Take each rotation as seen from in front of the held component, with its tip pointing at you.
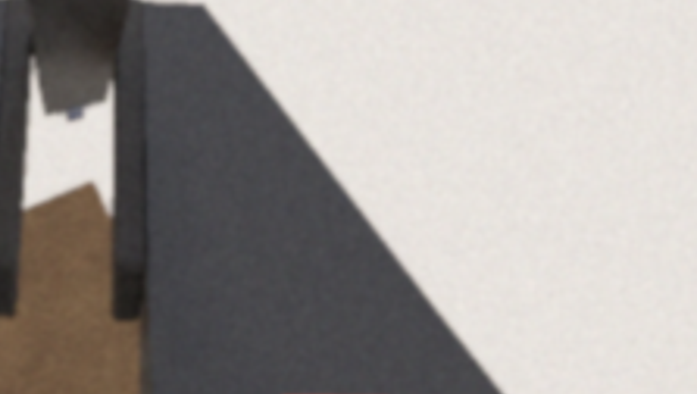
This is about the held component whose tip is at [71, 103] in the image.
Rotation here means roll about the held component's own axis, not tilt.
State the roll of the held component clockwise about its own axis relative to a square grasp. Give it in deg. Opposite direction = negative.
+15
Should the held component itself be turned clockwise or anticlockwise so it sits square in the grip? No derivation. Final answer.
anticlockwise
